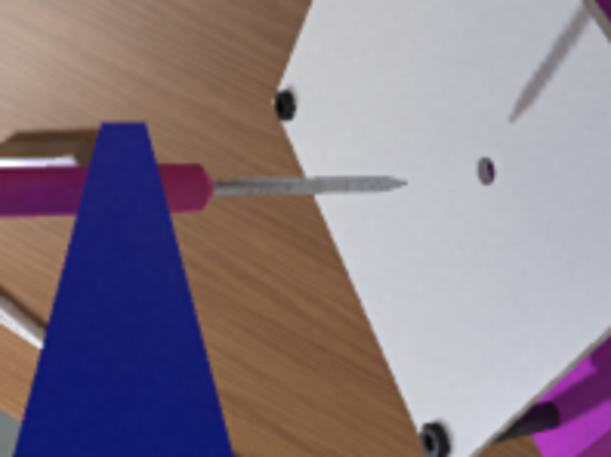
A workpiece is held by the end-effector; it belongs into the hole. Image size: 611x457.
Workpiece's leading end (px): (407,183)
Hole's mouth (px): (485,170)
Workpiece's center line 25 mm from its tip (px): (255,186)
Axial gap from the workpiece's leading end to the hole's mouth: 11 mm
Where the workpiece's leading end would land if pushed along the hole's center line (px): (470,173)
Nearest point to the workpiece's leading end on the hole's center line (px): (421,180)
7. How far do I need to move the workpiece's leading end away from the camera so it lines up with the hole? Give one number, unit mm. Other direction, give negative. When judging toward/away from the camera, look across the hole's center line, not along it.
-4
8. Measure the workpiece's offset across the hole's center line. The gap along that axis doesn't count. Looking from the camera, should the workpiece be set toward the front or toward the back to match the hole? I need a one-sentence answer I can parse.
It should be set toward the front.
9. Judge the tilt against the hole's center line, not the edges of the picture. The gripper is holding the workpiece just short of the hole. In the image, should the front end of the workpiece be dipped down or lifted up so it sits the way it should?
up
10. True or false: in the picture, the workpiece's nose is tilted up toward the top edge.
False
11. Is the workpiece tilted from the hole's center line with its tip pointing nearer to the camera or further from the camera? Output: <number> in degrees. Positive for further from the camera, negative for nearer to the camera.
4
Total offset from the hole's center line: 4 mm
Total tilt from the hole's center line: 8 deg
